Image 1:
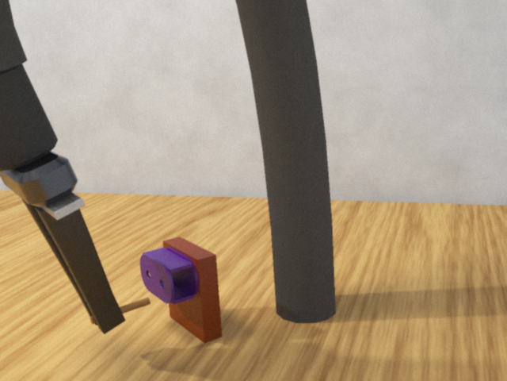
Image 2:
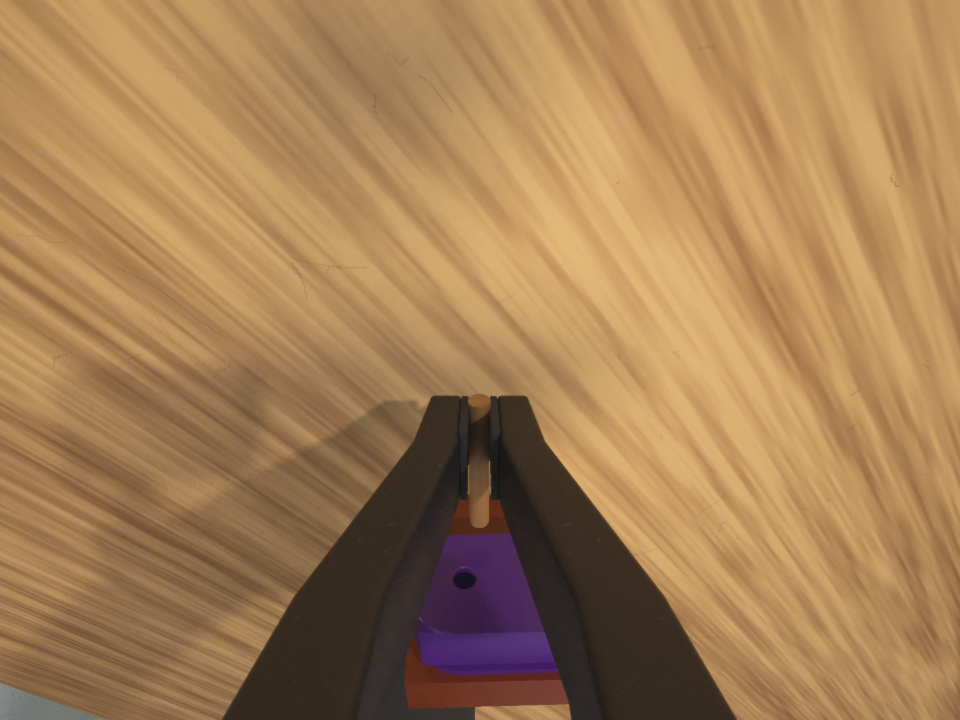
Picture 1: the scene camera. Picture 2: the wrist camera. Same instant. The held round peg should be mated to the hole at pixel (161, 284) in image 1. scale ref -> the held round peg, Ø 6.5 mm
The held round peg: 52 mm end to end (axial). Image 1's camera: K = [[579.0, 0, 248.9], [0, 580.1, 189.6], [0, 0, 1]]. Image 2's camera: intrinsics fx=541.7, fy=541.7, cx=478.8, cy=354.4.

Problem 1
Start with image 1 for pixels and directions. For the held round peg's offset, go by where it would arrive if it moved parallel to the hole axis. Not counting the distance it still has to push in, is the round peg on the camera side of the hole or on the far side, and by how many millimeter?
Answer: On the far side, 10.7 mm.

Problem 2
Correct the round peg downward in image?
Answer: No

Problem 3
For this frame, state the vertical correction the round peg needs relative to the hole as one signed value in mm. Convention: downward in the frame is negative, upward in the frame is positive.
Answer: +10.5 mm

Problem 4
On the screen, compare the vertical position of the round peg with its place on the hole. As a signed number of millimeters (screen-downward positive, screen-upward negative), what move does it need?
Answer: -10.5 mm

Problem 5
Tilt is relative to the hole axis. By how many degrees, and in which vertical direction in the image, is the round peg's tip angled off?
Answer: 2° up
